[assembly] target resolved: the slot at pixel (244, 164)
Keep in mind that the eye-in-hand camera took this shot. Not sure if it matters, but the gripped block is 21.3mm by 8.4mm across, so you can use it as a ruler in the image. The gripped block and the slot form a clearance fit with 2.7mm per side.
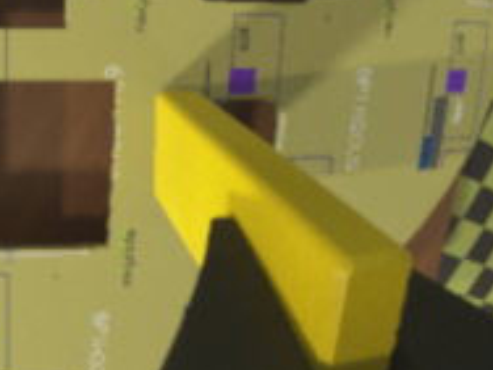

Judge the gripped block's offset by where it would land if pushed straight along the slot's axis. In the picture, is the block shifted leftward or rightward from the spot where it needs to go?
It's shifted leftward.
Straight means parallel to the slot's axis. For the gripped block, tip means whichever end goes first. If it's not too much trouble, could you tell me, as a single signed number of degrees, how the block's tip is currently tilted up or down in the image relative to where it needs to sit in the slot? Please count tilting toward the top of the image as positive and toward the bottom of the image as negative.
-2°
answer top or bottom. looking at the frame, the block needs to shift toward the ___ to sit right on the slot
bottom
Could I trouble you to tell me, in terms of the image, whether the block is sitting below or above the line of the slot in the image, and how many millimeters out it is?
Above, 5.0 mm
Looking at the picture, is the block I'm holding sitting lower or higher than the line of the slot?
higher
